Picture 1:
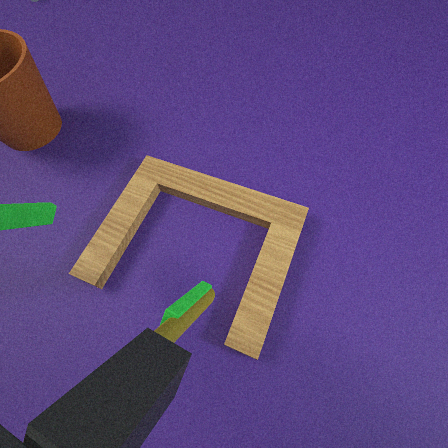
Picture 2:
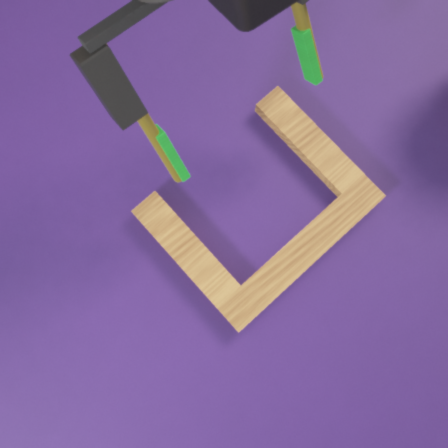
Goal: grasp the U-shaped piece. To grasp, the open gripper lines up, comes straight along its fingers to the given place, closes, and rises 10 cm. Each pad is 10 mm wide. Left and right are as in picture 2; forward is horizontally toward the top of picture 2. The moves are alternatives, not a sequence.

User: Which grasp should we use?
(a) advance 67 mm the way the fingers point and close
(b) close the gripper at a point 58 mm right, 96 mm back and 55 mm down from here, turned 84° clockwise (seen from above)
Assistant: (b)

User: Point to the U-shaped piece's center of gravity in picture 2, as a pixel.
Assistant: (271, 219)
